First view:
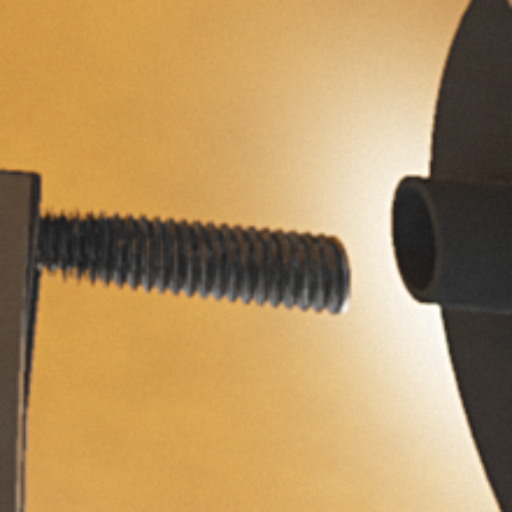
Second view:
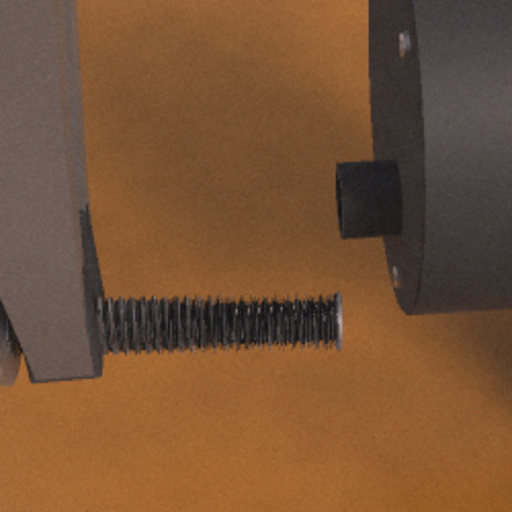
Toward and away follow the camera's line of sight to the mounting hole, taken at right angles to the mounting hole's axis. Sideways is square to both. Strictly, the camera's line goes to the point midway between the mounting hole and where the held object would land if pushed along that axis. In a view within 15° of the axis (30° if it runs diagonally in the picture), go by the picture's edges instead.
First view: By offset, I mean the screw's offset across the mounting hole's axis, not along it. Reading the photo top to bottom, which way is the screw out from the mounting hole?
Toward the bottom
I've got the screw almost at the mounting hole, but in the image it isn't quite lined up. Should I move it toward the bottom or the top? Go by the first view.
top
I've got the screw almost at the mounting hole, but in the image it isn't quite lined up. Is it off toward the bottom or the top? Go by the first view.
bottom
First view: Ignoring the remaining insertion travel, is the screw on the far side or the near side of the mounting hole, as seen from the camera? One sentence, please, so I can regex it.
It is on the far side.
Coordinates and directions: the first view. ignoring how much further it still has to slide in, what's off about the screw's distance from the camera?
it's too far
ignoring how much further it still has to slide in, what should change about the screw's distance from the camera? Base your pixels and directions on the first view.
make it closer
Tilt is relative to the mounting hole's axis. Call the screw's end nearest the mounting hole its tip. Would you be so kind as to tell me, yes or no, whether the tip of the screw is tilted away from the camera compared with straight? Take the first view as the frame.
Yes
